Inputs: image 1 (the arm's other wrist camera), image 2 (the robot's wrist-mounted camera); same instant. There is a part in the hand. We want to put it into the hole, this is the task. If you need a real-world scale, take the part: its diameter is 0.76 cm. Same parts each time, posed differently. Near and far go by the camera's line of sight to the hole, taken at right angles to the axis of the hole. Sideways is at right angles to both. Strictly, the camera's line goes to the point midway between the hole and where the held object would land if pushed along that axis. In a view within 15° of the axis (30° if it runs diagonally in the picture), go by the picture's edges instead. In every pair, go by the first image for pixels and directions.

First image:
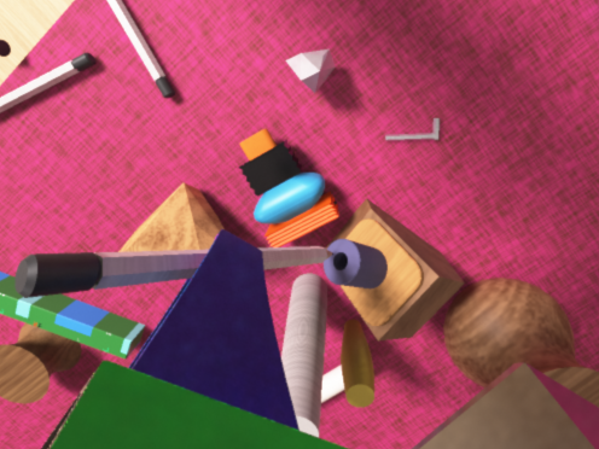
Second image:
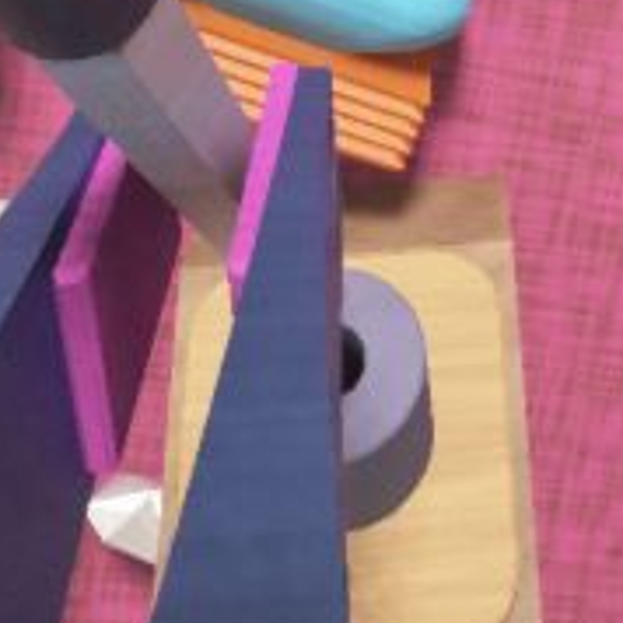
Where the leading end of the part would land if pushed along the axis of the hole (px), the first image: [335, 254]

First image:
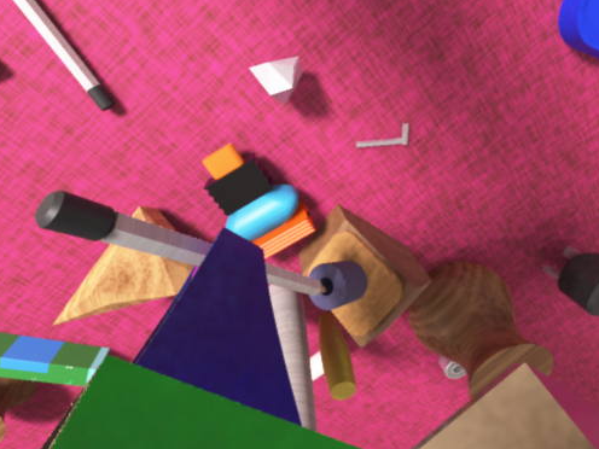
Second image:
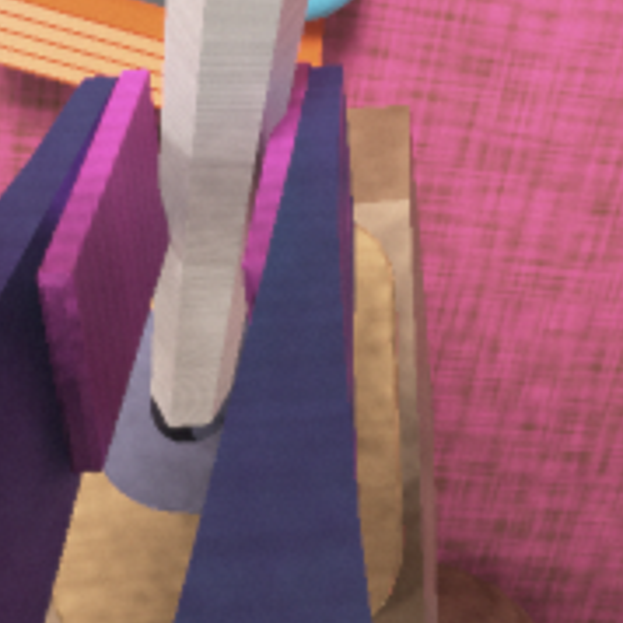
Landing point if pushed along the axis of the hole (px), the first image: [328, 289]

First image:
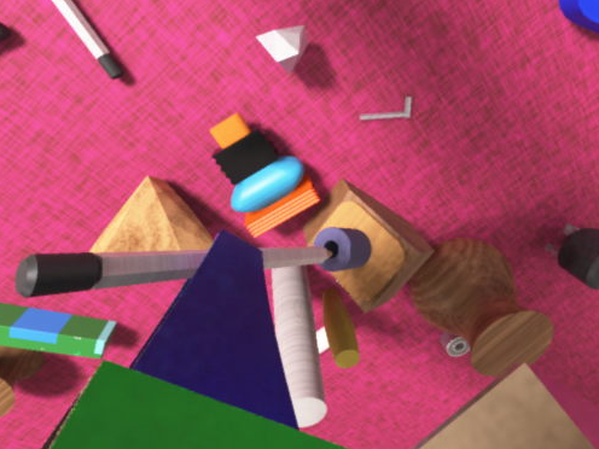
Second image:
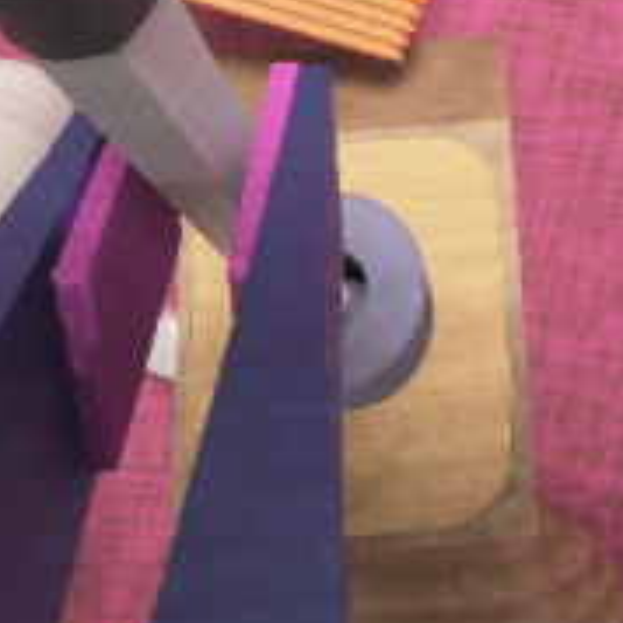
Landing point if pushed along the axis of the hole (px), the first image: [334, 253]

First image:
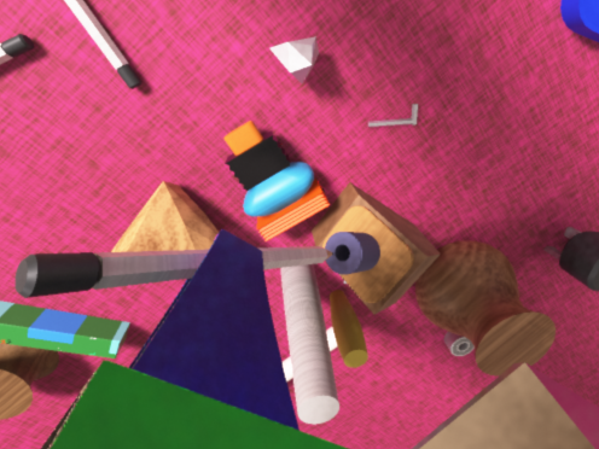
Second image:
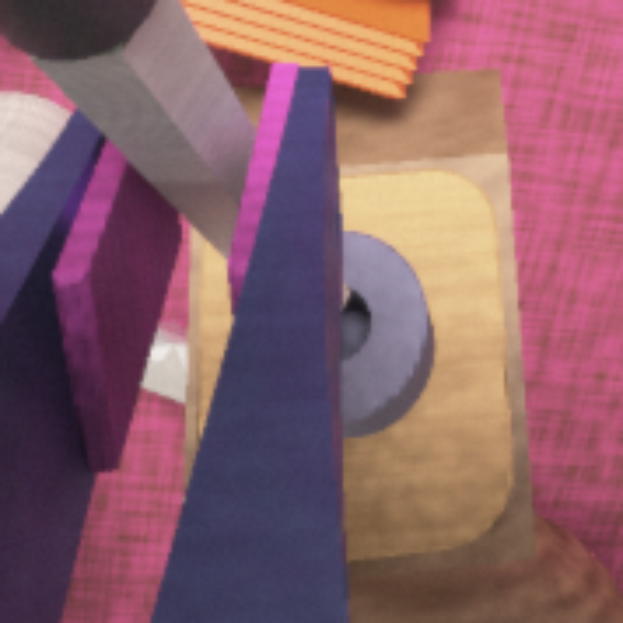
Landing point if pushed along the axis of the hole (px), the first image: [342, 252]

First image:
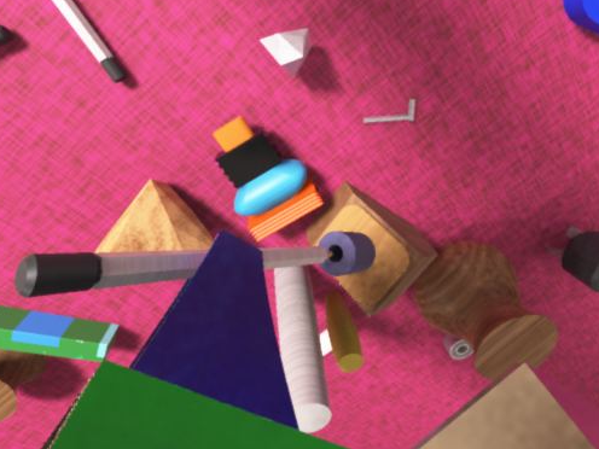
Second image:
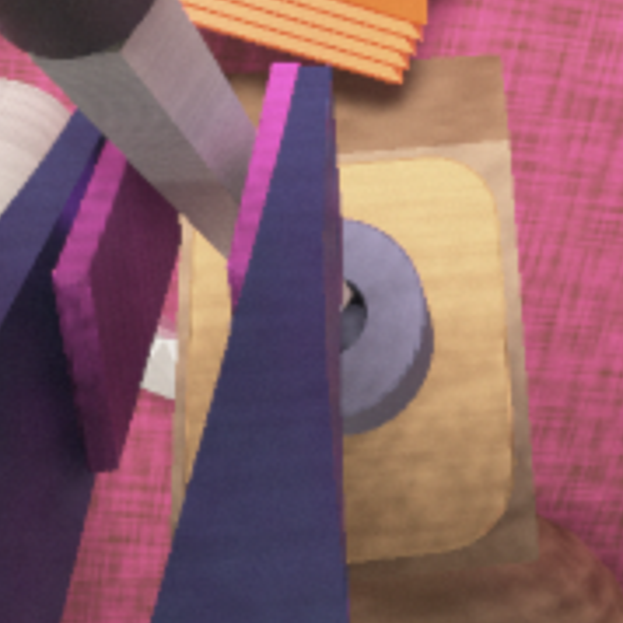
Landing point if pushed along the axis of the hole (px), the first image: [335, 253]

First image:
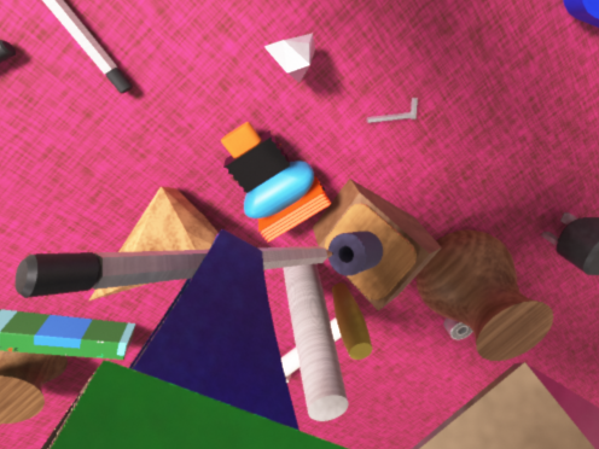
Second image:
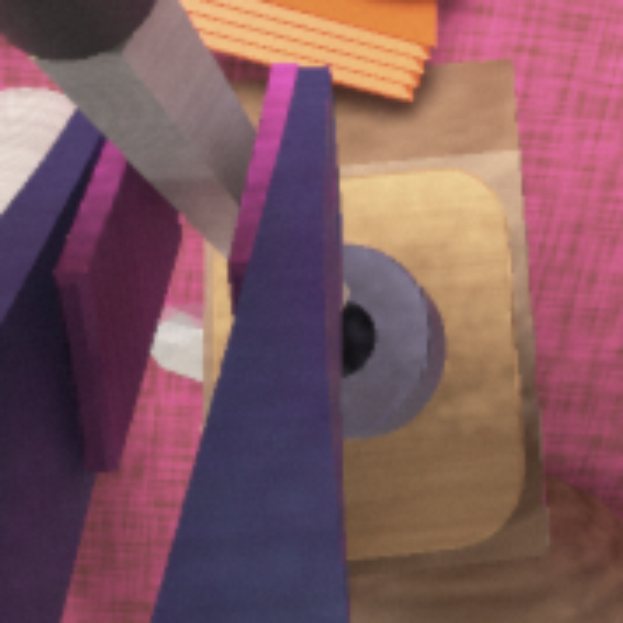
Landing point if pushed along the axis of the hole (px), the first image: [343, 251]
